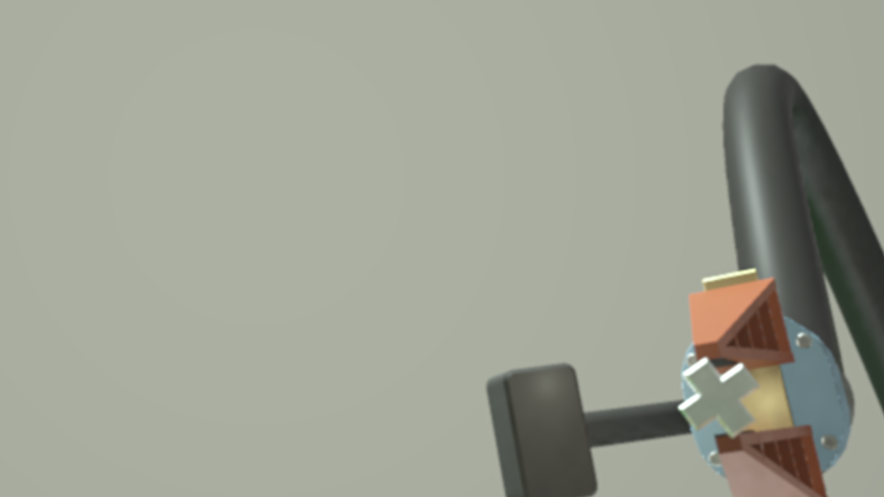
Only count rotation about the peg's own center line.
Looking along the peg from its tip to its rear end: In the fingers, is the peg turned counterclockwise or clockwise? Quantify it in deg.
counterclockwise, 25°

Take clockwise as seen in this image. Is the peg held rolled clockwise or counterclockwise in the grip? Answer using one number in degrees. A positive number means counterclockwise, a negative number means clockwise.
25

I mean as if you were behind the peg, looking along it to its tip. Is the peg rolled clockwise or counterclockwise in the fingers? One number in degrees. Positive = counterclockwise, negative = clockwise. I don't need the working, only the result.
-25
